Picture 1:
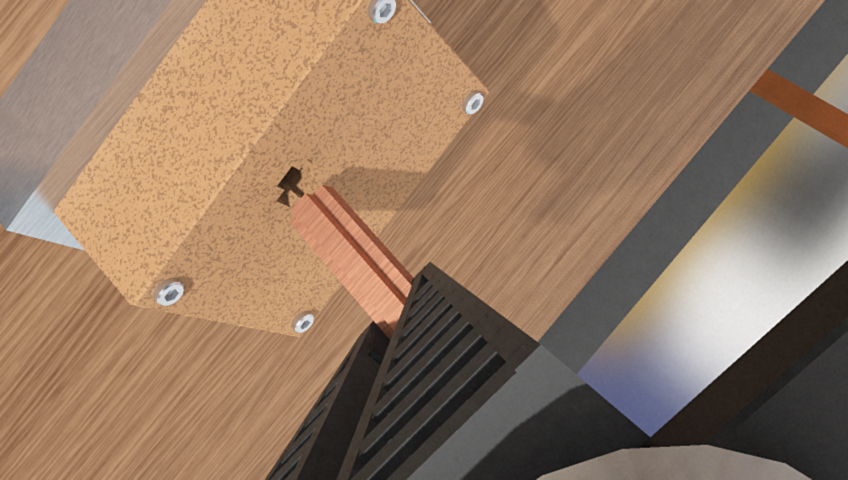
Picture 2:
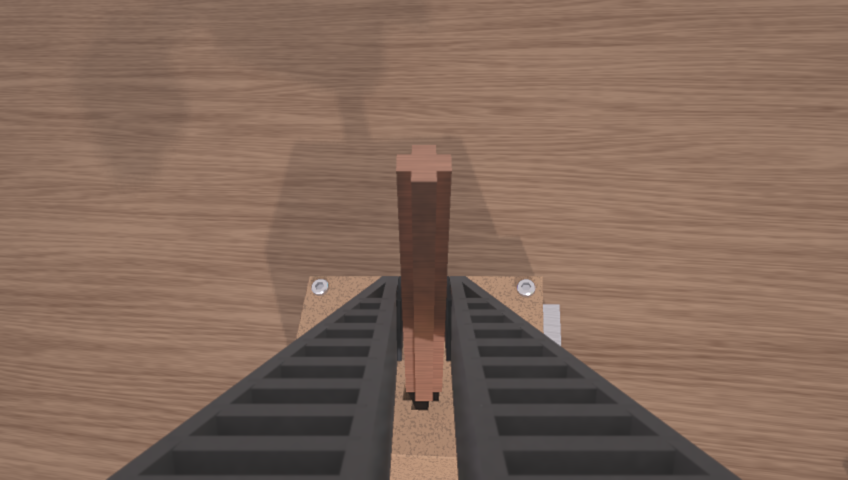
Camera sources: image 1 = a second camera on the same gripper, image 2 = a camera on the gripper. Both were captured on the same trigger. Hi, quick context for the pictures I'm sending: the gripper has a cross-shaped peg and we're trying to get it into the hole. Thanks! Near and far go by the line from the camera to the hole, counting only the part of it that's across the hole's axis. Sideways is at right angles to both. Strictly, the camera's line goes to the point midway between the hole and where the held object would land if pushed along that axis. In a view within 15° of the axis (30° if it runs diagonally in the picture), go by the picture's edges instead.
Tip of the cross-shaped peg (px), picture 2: (423, 384)
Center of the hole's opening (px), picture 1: (298, 183)
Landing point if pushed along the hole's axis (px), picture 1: (295, 189)
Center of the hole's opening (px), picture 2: (421, 392)
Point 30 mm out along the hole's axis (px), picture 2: (405, 352)
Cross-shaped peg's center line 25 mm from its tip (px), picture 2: (423, 339)
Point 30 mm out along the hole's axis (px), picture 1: (389, 265)
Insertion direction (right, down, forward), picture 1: [-0.68, -0.58, 0.44]
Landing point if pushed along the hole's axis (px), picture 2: (426, 391)
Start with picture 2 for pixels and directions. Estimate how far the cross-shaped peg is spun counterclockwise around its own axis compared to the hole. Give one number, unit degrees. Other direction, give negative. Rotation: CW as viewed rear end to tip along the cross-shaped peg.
5
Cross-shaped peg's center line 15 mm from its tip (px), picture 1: (353, 253)
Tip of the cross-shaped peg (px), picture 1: (311, 204)
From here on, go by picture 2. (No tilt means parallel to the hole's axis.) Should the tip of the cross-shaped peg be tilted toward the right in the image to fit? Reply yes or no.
yes
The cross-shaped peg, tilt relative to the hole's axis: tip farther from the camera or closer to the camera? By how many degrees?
4° closer
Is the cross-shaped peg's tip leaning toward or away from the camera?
It's leaning toward the camera.
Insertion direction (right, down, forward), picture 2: [0.14, 0.57, 0.81]
